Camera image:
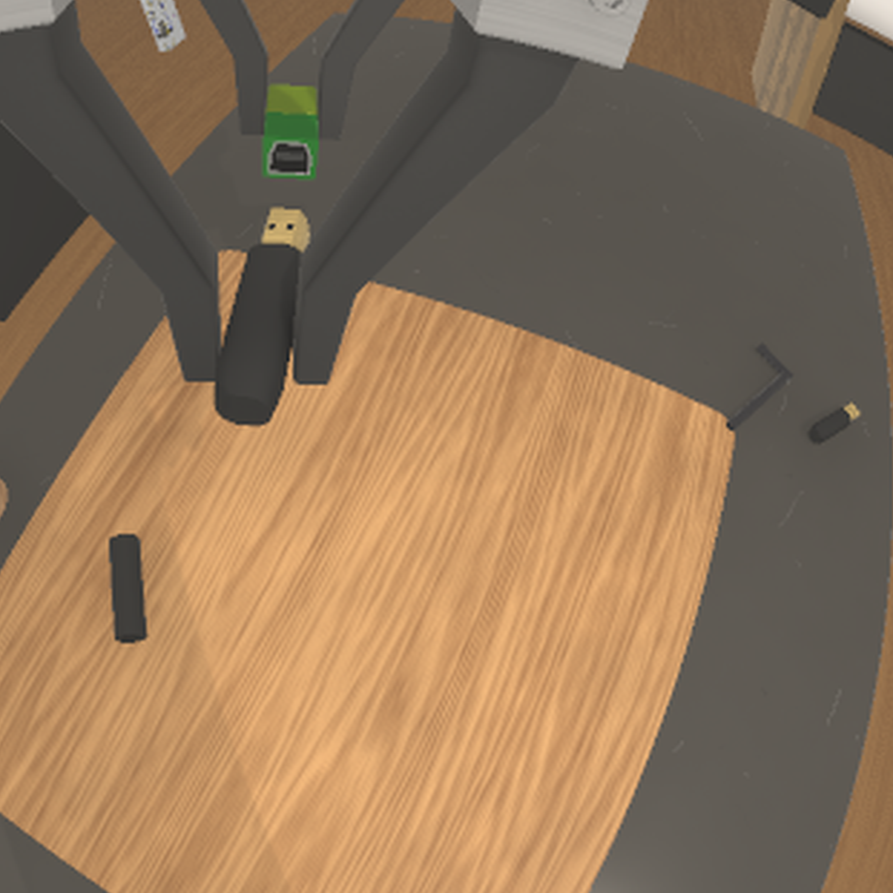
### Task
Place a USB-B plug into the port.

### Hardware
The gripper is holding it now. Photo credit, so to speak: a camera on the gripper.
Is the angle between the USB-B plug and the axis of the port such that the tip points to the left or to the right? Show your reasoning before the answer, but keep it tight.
Tip at (288, 221)
30 mm back along its center line: (260, 334)
If it were straight, that would be at (284, 325)
The difference has a component of 23.7 px to the left
At about 5.83 px/mm, that's 23.7 / 5.83 = 4.1 mm
Its rear end leans asin(4.1 / 30) = 8° that way, so its tip points to the right
Answer: right
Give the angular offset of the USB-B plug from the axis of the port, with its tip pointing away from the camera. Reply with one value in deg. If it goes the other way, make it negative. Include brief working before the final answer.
Tip at (288, 221)
30 mm back along its center line: (260, 334)
If it were straight, that would be at (284, 325)
The difference has a component of 11.7 px further from the camera
At about 3.9 px/mm, that's 11.7 / 3.9 = 3.0 mm
Its rear end leans asin(3.0 / 30) = 6° that way, so its tip points nearer to the camera
Answer: -6
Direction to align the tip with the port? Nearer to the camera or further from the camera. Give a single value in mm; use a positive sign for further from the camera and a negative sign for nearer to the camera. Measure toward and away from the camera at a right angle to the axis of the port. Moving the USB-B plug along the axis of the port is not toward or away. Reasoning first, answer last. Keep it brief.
Tip at (288, 221), port at (289, 158)
Gap along the axis ≈ 28.7 mm
Pushed straight in, it lands at (290, 151)
Its miss has a component of 7.3 px nearer to the camera
Scale that way ≈ 3.47 px/mm
Offset = 7.3 / 3.47 = 2.1 mm
Answer: 2.1
